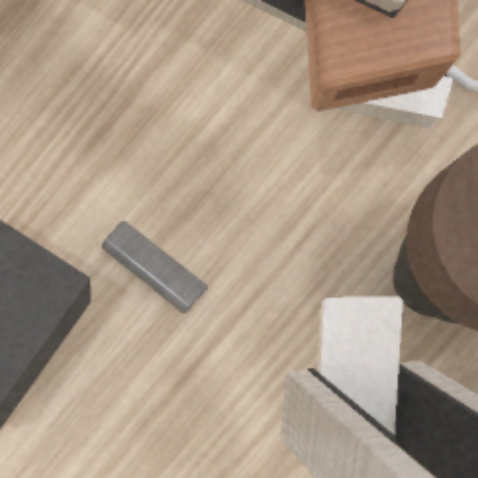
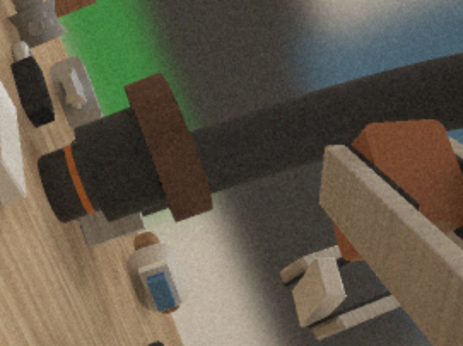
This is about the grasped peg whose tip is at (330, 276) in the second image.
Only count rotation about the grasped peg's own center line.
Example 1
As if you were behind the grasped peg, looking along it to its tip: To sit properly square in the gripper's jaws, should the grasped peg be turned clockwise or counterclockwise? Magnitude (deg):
Clockwise, 19°
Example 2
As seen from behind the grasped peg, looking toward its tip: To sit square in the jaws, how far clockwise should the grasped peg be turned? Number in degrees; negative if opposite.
19
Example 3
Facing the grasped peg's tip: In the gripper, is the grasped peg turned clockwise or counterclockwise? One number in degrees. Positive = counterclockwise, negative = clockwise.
-19
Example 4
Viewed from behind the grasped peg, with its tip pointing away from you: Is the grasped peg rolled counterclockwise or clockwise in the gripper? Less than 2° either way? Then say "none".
Counterclockwise
